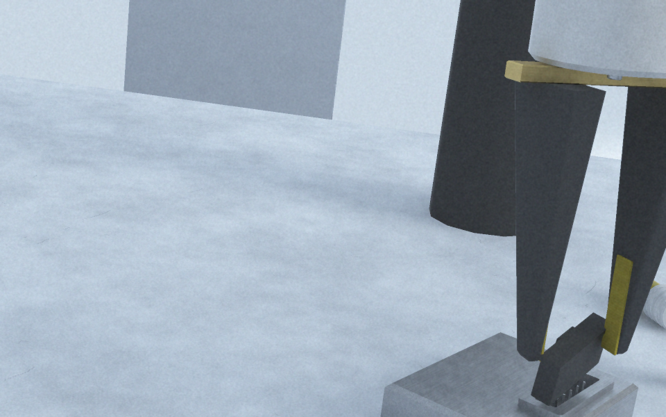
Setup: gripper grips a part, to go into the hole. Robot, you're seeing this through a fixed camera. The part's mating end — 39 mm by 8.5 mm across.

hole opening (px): (568, 388)
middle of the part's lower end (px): (565, 378)
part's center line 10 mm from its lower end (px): (571, 358)
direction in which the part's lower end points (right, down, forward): [-0.12, 0.85, 0.52]
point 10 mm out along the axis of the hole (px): (572, 365)
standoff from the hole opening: 6.5 mm
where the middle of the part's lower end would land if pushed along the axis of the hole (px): (562, 393)

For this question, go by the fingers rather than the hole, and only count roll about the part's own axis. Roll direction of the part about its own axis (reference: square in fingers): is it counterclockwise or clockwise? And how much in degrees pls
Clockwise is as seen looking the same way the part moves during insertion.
29° counterclockwise

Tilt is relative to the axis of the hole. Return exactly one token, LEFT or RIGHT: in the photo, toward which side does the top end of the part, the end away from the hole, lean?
RIGHT

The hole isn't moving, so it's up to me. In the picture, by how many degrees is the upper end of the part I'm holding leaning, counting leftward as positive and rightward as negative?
-5°

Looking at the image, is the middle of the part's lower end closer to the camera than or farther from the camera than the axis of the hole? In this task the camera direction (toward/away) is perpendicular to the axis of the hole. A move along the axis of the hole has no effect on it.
closer

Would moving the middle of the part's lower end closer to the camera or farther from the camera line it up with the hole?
farther

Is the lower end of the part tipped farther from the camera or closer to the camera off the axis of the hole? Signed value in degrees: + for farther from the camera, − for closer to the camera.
+15

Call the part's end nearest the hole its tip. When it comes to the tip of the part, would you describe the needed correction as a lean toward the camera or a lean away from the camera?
Toward
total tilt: 15°
